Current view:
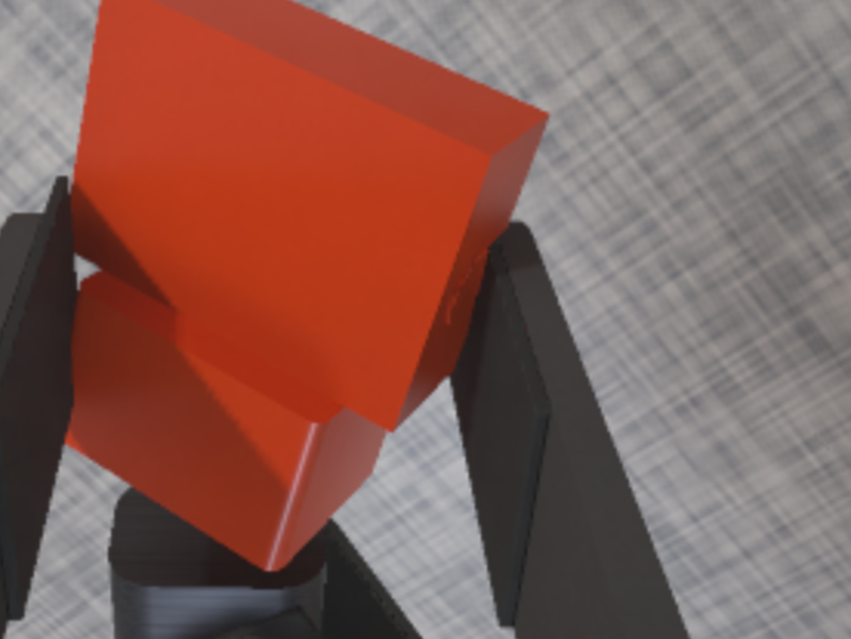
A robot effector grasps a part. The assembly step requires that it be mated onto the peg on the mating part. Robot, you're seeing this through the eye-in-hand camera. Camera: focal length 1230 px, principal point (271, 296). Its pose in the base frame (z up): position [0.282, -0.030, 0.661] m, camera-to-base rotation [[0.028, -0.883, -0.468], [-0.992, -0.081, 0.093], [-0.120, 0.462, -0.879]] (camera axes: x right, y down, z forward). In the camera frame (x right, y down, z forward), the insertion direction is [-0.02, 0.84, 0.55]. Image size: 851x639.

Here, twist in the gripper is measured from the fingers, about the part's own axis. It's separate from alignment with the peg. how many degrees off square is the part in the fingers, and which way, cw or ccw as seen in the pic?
31.8° cw
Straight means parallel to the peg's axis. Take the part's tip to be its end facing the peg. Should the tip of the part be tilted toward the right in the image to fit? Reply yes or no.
yes
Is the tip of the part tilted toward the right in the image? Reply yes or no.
no
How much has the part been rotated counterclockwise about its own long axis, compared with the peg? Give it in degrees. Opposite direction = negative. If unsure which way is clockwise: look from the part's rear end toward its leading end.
-31.8
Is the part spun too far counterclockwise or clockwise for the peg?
Clockwise
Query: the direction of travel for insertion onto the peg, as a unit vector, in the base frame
[-1.00, 0.00, -0.09]
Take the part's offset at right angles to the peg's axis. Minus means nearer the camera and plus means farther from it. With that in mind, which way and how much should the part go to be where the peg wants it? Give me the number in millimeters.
-2.1 mm
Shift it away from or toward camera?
Toward
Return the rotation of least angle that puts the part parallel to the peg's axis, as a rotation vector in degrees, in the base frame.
[-1, -2, 12]
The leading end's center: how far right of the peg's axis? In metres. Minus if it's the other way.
-0.0001
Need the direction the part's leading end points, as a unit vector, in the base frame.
[-0.98, 0.20, -0.06]
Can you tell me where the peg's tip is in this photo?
(218, 530)
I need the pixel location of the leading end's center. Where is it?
(216, 453)
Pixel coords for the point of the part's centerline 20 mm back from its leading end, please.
(256, 300)
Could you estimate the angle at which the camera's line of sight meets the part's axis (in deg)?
50.2
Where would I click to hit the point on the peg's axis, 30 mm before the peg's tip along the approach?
(216, 302)
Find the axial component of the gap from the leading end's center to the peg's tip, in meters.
0.0093
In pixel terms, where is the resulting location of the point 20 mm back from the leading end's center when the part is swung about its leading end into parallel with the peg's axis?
(215, 296)
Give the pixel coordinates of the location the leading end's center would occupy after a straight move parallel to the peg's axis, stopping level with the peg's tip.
(217, 517)
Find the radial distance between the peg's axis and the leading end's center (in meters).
0.0021
